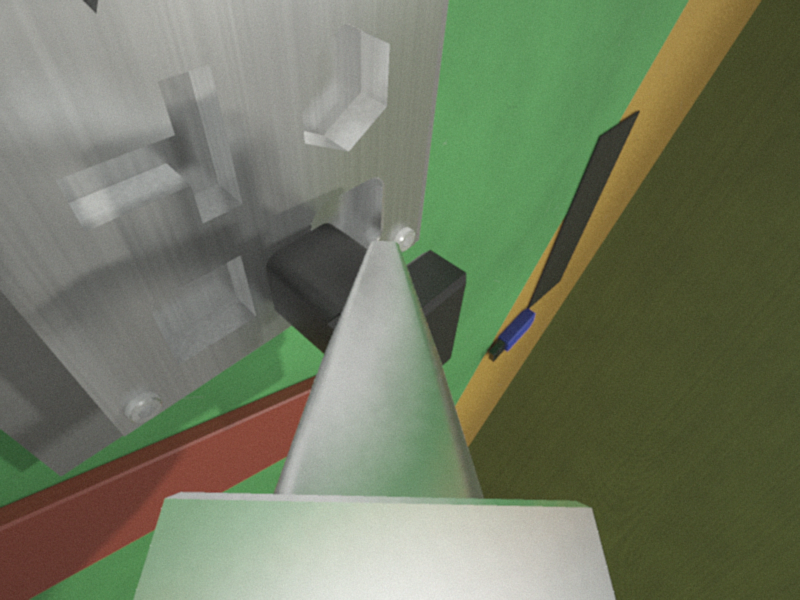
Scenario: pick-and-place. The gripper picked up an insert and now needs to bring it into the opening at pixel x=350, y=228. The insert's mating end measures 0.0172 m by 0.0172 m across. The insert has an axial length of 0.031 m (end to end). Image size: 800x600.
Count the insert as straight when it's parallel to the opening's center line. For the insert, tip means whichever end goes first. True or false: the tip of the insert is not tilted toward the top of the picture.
True

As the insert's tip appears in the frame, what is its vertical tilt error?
Tip tilted down

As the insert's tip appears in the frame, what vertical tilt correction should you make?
Tip tilted up

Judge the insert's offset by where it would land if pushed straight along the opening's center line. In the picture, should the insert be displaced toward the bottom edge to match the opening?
No

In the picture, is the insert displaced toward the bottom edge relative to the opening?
Yes

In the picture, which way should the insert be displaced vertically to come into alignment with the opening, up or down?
Up

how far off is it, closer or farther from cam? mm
closer, 6.1 mm

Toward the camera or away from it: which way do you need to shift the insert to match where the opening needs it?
Away
